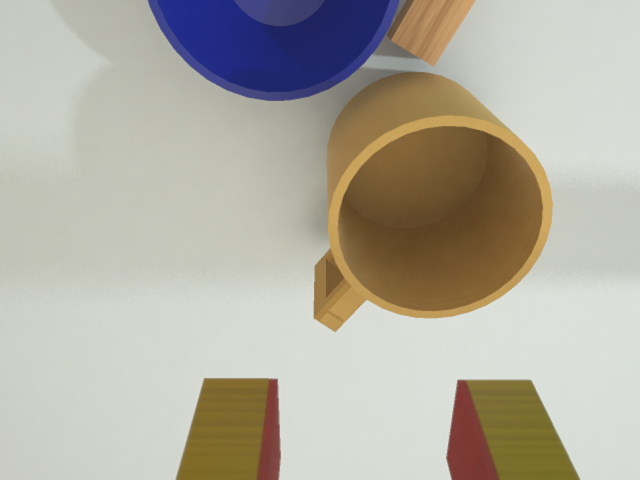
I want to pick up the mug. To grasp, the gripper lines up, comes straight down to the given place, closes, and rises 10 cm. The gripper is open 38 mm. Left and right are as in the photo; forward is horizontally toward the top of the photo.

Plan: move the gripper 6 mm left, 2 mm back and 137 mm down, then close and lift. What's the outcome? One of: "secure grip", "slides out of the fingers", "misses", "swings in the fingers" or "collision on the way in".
secure grip
